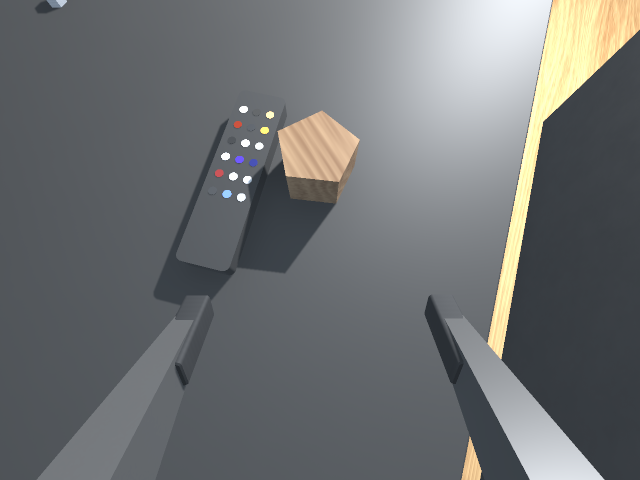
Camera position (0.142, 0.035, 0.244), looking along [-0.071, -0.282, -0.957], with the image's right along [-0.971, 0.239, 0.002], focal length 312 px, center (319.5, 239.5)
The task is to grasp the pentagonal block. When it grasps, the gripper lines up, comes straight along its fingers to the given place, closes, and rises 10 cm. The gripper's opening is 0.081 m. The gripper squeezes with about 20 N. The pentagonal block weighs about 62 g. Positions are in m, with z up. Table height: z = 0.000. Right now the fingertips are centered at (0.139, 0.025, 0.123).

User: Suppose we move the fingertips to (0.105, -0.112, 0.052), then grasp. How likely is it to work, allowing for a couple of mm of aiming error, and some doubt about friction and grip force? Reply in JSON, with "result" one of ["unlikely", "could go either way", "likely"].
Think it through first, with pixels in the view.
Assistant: Open fingertips: (264, 116) and (375, 116)
Their height above the table: 0.052 m
Way in: clear.
Between the pads: nothing. They close 0.013 m to the side of it.
Answer: {"result": "unlikely"}
